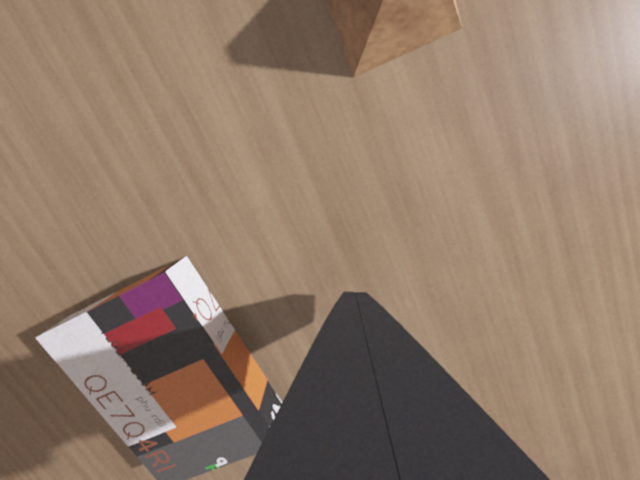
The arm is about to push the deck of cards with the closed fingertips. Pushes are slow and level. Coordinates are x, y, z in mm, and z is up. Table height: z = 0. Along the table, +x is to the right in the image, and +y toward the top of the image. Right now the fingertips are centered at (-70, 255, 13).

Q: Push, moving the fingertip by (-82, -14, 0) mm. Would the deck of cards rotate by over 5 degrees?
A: Yes.

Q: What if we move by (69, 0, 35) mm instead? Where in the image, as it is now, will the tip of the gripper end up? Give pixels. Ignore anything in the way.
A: (612, 371)

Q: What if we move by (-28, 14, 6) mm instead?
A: (279, 277)
